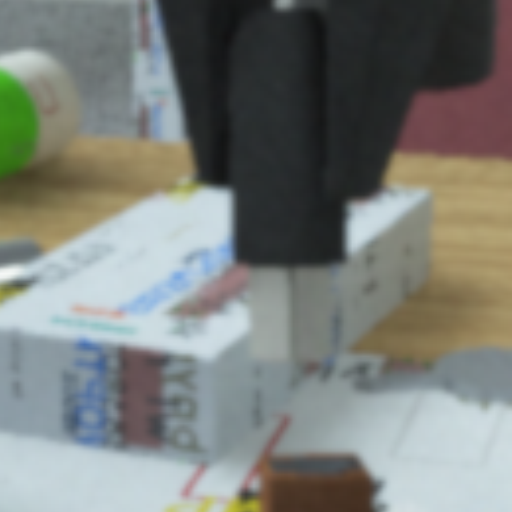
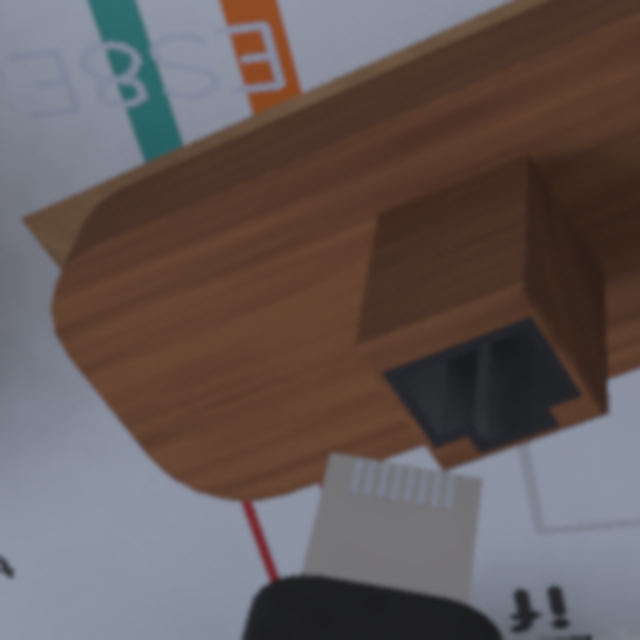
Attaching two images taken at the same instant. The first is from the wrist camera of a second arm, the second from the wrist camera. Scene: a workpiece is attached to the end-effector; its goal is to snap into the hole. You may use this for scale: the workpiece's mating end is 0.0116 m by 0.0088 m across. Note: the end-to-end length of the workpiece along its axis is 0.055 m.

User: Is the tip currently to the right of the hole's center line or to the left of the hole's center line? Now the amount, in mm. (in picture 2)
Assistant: Left, 5.5 mm

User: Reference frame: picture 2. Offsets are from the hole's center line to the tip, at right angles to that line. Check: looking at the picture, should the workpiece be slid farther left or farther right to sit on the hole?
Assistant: Farther right

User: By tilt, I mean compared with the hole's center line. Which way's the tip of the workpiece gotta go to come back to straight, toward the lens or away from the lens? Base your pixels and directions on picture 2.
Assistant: Toward

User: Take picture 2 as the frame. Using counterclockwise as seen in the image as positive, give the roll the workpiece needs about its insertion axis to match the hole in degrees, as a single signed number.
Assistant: 35

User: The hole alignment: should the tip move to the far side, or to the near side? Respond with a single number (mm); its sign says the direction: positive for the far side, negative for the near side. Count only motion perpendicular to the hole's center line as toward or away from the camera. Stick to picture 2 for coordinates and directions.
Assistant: 2.9

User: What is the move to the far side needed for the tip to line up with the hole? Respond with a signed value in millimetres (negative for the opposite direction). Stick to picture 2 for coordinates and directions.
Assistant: 2.9
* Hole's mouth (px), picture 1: [314, 464]
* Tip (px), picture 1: [291, 358]
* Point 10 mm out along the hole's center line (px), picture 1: [314, 403]
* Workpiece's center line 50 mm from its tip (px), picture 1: [288, 41]
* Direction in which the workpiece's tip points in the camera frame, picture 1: [0.00, 0.99, 0.15]
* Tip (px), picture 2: [402, 497]
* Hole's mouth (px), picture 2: [481, 384]
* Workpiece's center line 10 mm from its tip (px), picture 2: [384, 598]
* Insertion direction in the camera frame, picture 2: [0.09, -0.44, 0.89]
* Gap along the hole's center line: 16.3 mm
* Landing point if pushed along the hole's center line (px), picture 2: [420, 351]
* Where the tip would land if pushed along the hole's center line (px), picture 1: [291, 457]

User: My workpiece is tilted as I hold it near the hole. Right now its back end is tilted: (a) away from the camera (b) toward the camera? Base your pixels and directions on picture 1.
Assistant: a

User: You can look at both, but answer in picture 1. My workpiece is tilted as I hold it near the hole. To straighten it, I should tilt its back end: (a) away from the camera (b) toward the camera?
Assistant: b
